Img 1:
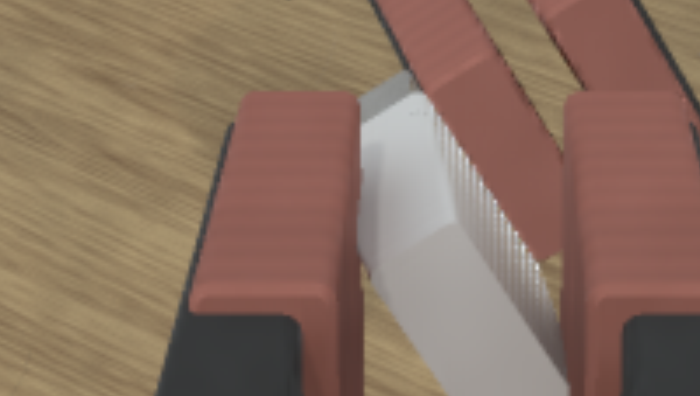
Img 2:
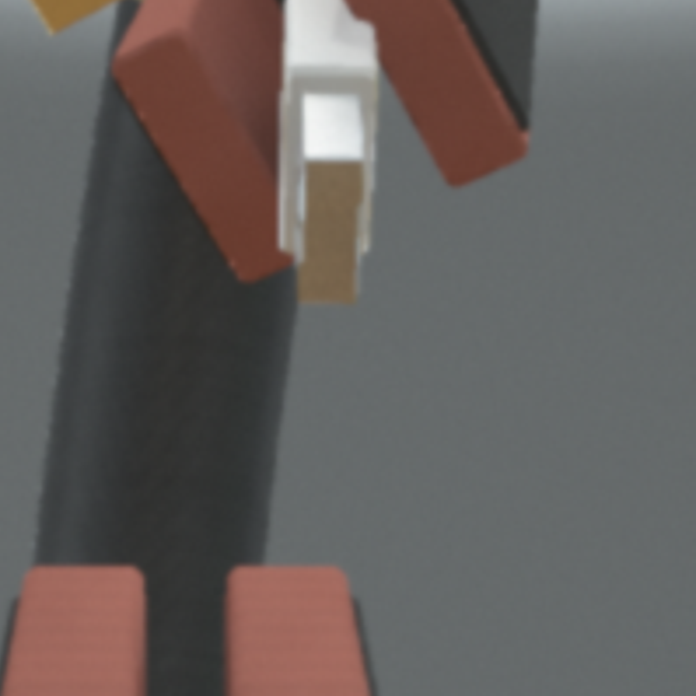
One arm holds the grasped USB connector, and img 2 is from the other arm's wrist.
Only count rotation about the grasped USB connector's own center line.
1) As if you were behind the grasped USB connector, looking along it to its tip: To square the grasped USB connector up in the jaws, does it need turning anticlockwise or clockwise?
clockwise

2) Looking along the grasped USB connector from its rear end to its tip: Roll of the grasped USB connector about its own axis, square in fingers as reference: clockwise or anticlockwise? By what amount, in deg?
31.6 degrees anticlockwise

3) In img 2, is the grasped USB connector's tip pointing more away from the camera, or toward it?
toward
